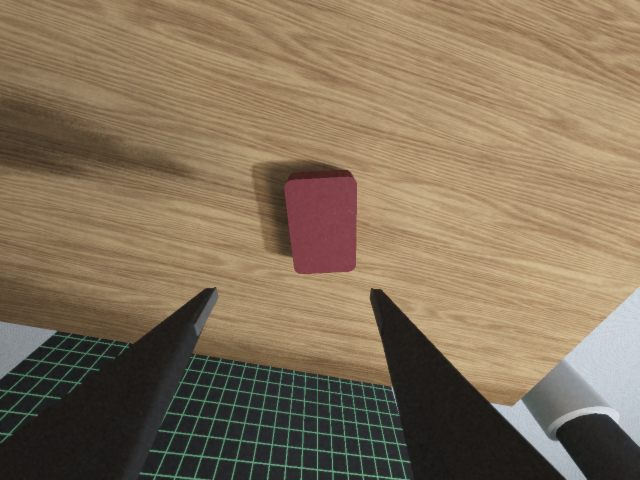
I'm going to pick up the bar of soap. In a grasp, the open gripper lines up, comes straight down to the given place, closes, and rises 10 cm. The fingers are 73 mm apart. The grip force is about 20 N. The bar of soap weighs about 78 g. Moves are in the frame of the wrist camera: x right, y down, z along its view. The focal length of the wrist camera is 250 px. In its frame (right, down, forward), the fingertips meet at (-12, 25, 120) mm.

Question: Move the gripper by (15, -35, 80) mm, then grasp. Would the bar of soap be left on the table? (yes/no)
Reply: no

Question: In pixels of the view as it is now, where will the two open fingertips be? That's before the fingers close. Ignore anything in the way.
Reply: (276, 227) and (368, 228)
